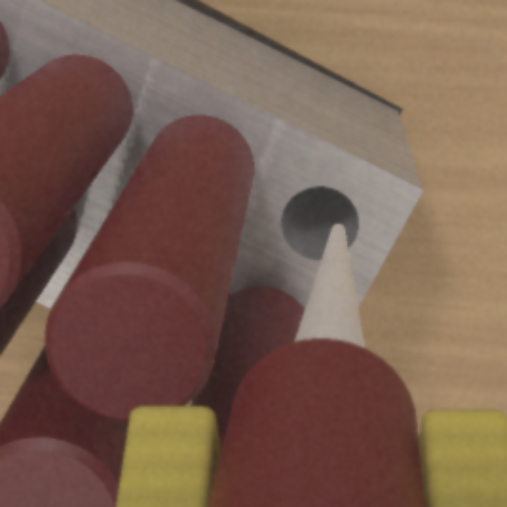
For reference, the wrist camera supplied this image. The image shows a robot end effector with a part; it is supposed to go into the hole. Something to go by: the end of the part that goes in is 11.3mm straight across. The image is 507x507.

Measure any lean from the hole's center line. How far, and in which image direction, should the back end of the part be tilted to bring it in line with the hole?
3° to the right

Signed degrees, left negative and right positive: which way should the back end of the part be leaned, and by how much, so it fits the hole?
+3°

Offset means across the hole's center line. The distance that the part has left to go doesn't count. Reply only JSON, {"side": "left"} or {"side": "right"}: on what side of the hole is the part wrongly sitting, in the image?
{"side": "right"}

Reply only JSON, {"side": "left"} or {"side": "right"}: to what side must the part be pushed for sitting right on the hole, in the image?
{"side": "left"}

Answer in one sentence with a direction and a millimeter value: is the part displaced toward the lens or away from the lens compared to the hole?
It is displaced 6.2 mm toward the lens.

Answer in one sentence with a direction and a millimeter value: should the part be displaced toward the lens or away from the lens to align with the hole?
It should be displaced 6.2 mm away from the lens.
